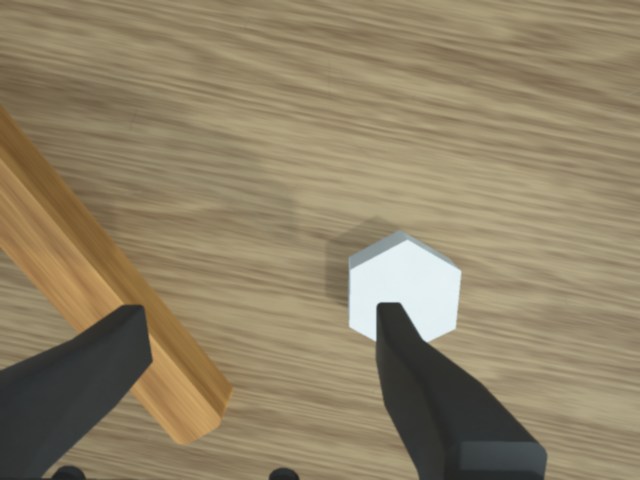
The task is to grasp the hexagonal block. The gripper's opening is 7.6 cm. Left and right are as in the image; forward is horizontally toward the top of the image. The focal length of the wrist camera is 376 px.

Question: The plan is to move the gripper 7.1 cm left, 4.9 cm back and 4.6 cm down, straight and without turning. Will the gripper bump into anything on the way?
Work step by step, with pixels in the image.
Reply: Path of the gripper's tip: (260, 334) to (138, 375)
Height above the table: 6.5 cm to 1.9 cm
Nothing is in the way.
Answer: No.
